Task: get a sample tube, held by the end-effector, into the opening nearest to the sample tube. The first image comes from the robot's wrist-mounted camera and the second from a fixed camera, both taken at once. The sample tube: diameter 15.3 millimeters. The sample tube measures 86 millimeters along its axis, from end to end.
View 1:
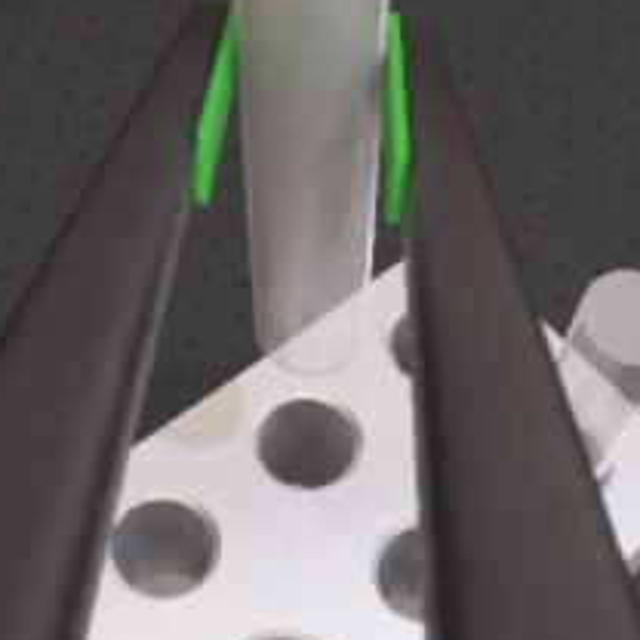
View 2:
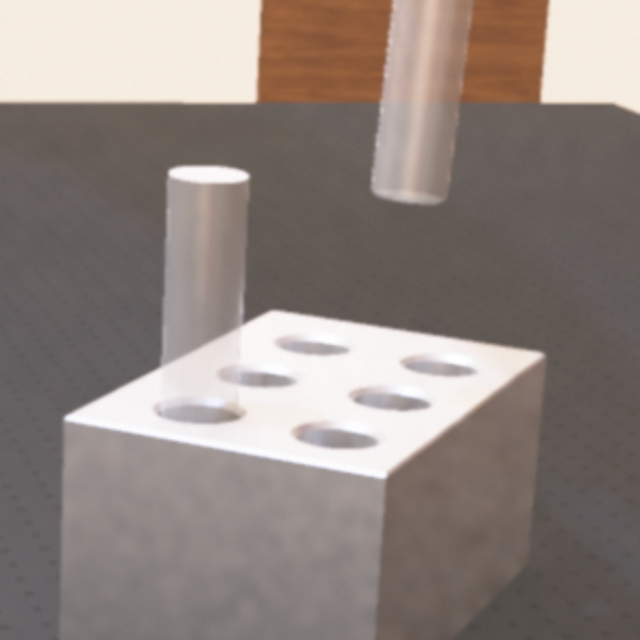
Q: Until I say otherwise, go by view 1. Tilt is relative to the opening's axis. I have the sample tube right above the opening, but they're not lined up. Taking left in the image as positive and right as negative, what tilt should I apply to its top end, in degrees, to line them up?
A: -4°

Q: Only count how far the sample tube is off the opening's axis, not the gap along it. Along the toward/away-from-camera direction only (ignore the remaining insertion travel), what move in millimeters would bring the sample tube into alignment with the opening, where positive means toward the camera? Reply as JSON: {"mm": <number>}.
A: {"mm": -2.7}

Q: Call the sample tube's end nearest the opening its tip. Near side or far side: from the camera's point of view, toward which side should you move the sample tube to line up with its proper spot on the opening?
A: Far side

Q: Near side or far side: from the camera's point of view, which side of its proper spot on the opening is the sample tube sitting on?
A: Near side

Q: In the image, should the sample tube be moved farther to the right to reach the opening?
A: Yes

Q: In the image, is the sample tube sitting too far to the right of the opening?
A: No
